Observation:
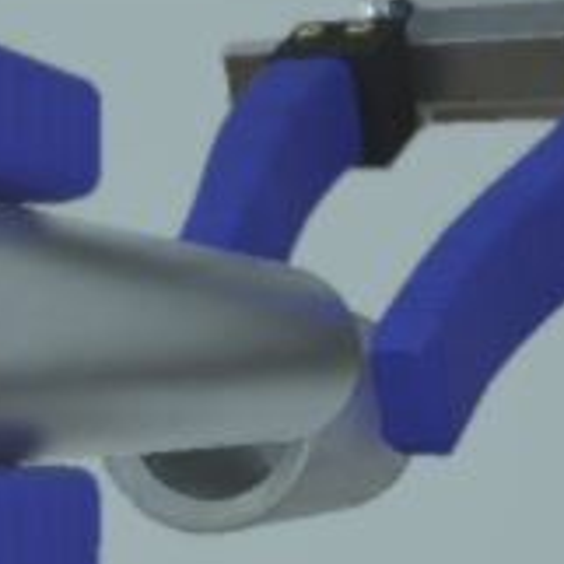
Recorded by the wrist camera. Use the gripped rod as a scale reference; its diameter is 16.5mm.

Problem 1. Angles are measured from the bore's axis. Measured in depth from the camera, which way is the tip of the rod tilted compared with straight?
Away from the camera
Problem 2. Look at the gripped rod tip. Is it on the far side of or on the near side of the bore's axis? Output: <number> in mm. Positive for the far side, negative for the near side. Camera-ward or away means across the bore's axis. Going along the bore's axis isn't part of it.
-10
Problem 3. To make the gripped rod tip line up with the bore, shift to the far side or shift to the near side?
far side
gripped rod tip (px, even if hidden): (279, 353)
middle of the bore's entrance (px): (202, 412)
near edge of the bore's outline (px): (287, 414)
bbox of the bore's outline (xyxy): [120, 323, 287, 501]
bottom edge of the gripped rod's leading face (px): (278, 420)
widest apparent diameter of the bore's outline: 179 px
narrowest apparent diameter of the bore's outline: 166 px
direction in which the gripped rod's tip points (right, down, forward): [0.38, 0.00, 0.93]
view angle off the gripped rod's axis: 17.0°
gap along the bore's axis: 7 mm
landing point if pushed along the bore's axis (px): (303, 355)
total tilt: 1.8°
